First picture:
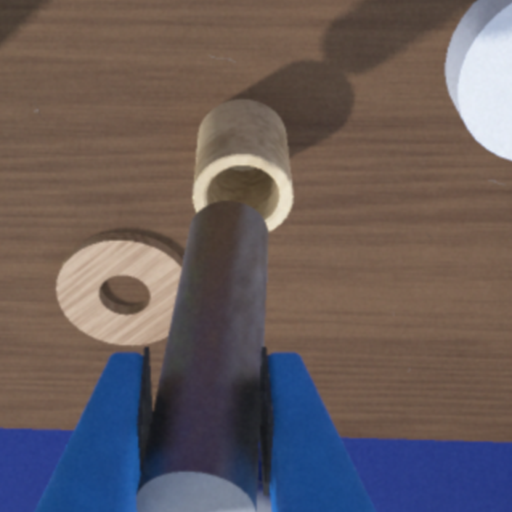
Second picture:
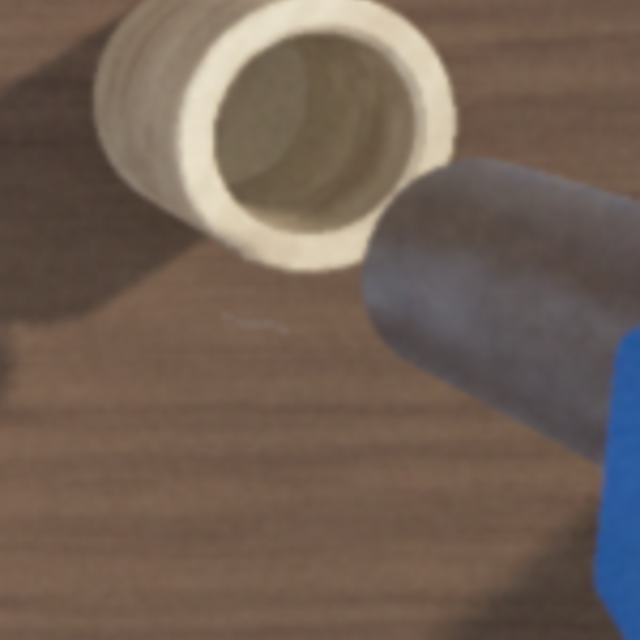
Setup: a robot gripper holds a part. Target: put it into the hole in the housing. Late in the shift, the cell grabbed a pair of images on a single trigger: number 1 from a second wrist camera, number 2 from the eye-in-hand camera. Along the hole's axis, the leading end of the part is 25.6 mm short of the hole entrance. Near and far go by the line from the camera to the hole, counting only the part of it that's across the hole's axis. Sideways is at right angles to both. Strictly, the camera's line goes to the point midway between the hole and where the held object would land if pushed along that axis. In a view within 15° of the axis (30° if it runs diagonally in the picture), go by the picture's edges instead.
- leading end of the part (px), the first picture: (229, 233)
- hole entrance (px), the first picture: (242, 198)
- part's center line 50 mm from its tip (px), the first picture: (207, 407)
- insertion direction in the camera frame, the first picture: [0.03, -0.52, 0.85]
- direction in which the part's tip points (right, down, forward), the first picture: [0.10, -0.52, 0.85]
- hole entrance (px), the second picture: (317, 135)
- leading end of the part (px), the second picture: (467, 267)
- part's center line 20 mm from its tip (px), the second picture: (606, 325)
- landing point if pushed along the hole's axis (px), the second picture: (349, 212)
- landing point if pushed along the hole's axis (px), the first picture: (229, 174)
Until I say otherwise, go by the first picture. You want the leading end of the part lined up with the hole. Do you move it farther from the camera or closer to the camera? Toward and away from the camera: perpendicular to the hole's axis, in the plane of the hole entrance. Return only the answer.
farther
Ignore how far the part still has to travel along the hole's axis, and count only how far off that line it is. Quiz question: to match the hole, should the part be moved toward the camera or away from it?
Away from it
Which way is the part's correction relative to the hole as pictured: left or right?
Right
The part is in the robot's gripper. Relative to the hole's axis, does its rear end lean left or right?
left
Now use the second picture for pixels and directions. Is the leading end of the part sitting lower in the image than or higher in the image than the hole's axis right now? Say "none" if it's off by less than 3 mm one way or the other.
lower
